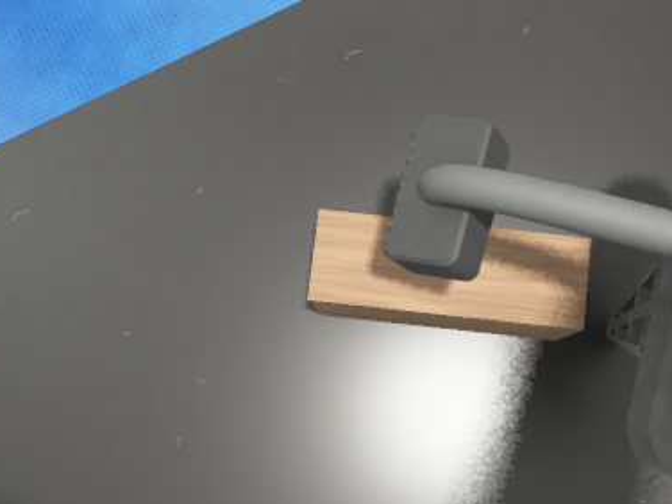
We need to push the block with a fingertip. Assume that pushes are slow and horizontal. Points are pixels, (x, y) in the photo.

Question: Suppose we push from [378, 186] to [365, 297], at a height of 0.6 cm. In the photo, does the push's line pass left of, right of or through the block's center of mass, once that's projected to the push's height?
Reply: Left of it

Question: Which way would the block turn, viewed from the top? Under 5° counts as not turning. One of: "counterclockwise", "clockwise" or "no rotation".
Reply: counterclockwise
